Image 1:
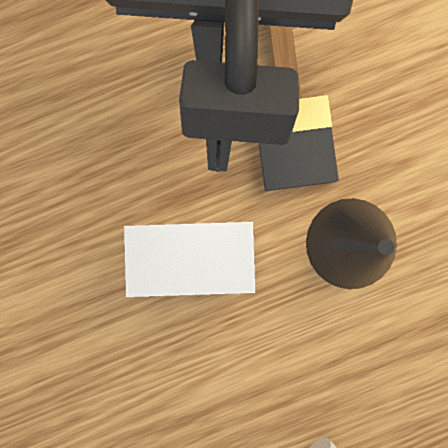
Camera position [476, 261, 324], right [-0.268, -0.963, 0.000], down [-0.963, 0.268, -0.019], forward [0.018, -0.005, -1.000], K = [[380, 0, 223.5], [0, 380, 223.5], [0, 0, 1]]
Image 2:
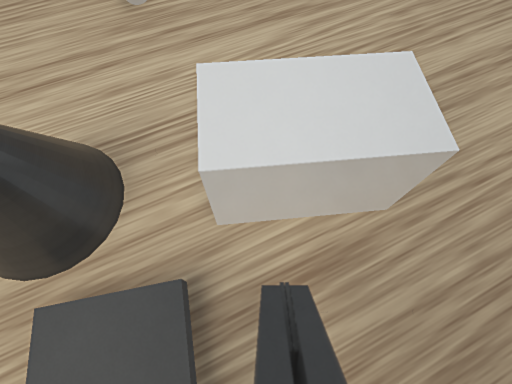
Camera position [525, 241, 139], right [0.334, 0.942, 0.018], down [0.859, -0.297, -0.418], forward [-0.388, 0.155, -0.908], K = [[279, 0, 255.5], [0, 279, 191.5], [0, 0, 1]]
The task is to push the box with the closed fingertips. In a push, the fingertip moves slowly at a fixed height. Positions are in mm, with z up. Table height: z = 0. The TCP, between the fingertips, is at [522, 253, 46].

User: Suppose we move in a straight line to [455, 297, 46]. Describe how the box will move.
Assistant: It slides along with almost no turn.

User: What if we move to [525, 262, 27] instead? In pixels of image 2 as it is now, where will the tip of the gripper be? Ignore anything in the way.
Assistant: [304, 301]
